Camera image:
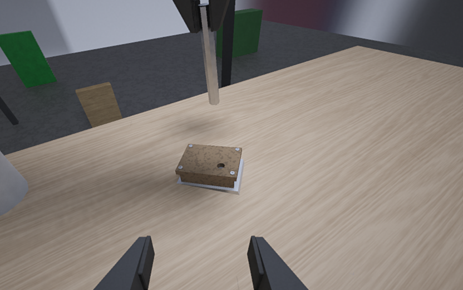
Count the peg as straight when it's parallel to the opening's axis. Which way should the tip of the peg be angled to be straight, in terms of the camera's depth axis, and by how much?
Toward the camera, 4.1°

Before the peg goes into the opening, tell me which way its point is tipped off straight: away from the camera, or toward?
Away
